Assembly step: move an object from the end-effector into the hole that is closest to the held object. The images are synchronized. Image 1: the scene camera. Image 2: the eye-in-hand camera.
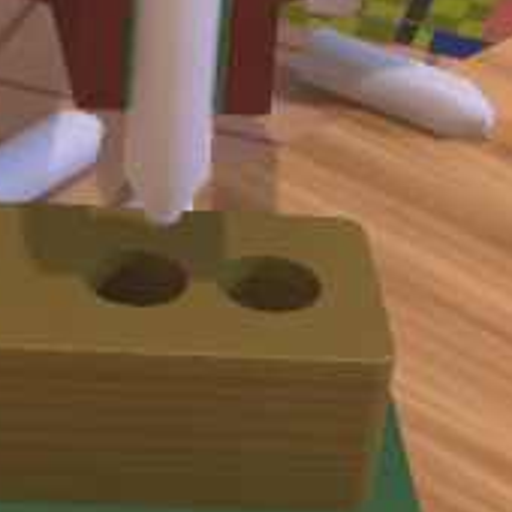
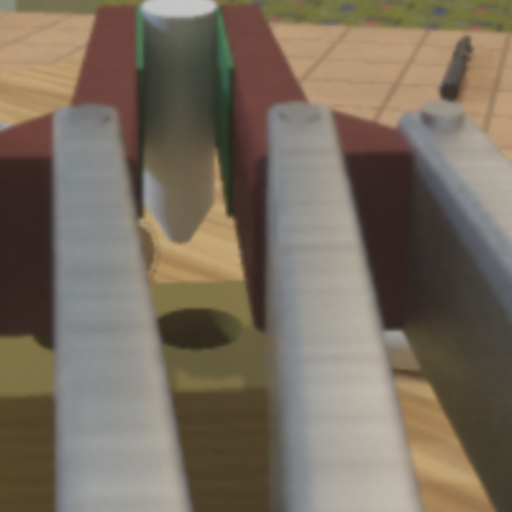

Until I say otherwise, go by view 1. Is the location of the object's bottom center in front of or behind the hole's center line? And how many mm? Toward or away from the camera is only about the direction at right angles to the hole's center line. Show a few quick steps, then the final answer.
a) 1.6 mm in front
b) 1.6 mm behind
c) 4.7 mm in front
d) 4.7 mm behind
View 1: bottom at (162, 218), hole at (135, 277)
View 2: bottom at (179, 238), hole at (197, 327)
Let g be the gap along the axis, d the offset away from view 1's camera, and s the offset to the right in view 1
s ≈ 2.7 mm
In view 1 it looks 7.7 mm out along the axis: 0.85 g + 0.53 d = 7.7
In view 2 it looks 12.9 mm out along the axis: 0.9 g - 0.43 d + 0.03 s = 12.9
Solving: g = 12.0 mm, d = -4.7 mm
Final answer: c
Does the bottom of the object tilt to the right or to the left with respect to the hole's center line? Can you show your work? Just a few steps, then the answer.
Bottom at (162, 218)
20 mm back along its center line: (173, 68)
If it were straight, that would be at (177, 76)
The difference has a component of 4.7 px to the left
At about 8.24 px/mm, that's 4.7 / 8.24 = 0.6 mm
Its tail end leans asin(0.6 / 20) = 2° that way, so its bottom points to the right
Final answer: Right
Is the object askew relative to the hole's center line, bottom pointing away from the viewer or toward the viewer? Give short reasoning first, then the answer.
Bottom at (162, 218)
20 mm back along its center line: (173, 68)
If it were straight, that would be at (177, 76)
The difference has a component of 9.0 px away from the viewer
At about 3.75 px/mm, that's 9.0 / 3.75 = 2.4 mm
Its tail end leans asin(2.4 / 20) = 7° that way, so its bottom points toward the viewer
Final answer: Toward
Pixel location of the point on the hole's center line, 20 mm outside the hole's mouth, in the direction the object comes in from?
(148, 142)
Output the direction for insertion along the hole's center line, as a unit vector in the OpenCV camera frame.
[-0.11, 0.86, 0.50]
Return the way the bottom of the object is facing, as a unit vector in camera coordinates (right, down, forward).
[-0.08, 0.92, 0.39]
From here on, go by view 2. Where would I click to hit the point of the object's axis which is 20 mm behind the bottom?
(179, 115)
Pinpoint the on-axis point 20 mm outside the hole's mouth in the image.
(194, 198)
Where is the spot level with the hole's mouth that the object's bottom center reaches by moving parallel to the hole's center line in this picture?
(181, 313)
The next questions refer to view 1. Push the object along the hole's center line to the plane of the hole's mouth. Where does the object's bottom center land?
(153, 299)
